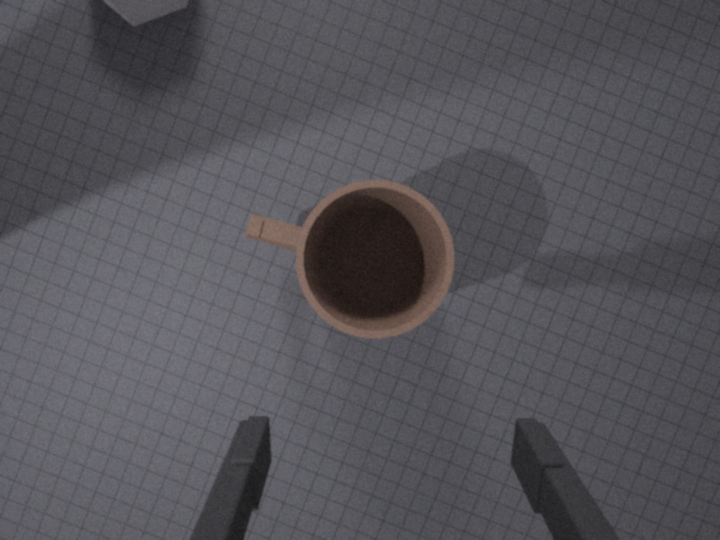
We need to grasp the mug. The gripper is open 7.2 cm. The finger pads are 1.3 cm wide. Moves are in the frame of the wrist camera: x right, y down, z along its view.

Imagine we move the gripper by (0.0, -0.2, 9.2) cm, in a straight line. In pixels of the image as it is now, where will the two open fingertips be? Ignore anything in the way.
(307, 364) and (449, 365)

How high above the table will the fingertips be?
6.1 cm

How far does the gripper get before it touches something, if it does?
All the way
